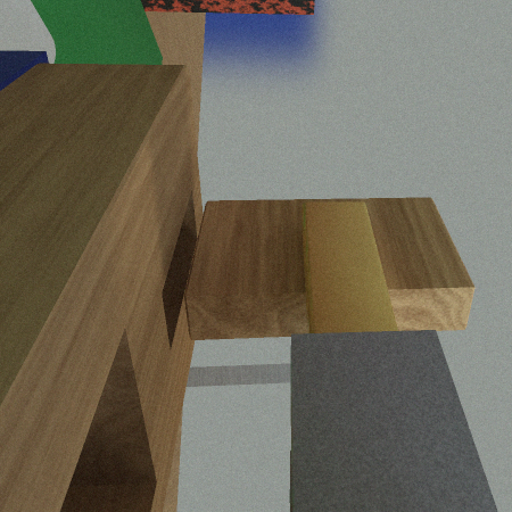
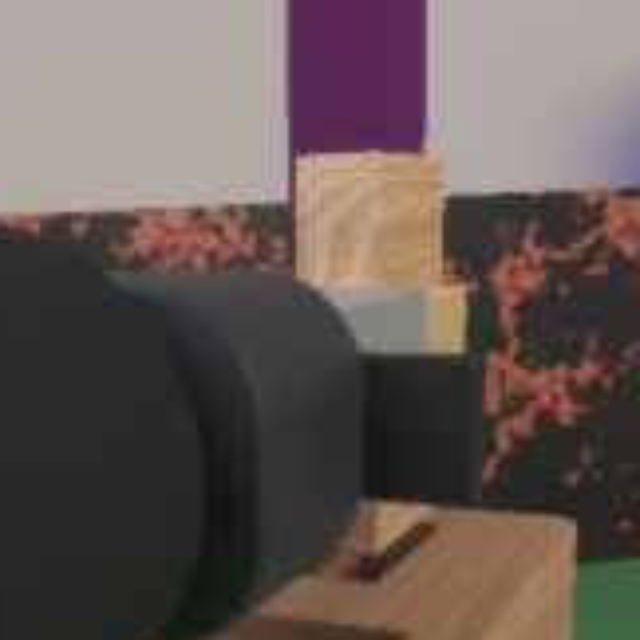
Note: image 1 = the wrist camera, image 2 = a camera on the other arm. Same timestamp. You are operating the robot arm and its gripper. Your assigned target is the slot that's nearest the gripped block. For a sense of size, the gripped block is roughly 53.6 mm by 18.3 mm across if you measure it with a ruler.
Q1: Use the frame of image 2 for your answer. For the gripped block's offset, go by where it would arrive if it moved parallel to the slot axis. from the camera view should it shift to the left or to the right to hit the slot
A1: to the left
